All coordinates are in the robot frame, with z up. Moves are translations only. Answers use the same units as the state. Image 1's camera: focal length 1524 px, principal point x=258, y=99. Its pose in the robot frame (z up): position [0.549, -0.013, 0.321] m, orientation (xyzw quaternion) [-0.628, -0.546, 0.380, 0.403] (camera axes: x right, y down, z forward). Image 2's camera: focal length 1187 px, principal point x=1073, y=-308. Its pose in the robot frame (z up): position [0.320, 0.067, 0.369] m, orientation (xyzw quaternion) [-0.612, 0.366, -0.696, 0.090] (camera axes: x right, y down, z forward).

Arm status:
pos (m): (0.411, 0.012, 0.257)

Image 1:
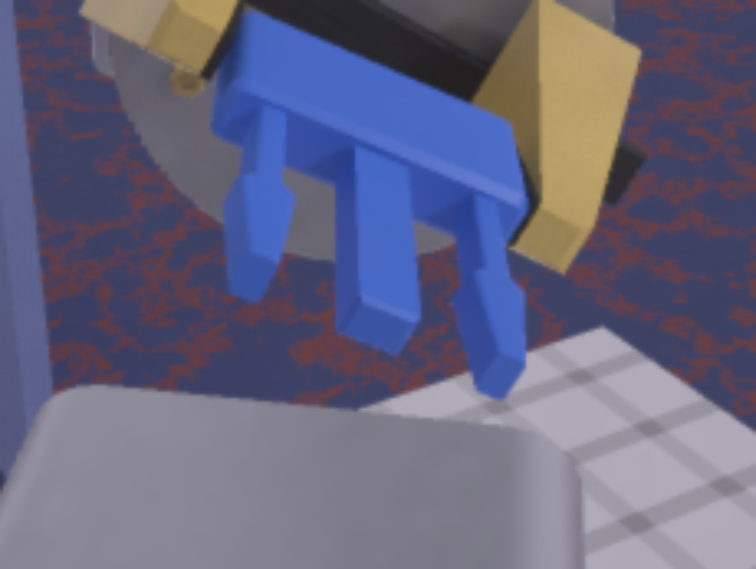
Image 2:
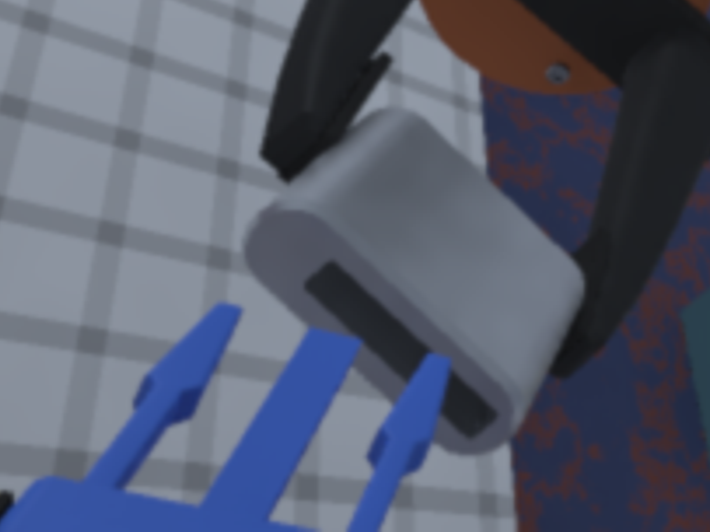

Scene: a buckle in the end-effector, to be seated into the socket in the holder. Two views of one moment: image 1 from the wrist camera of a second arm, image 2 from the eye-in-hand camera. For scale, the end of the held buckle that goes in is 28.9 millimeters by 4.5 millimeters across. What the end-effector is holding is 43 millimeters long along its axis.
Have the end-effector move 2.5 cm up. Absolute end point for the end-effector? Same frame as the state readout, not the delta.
(0.411, 0.012, 0.282)
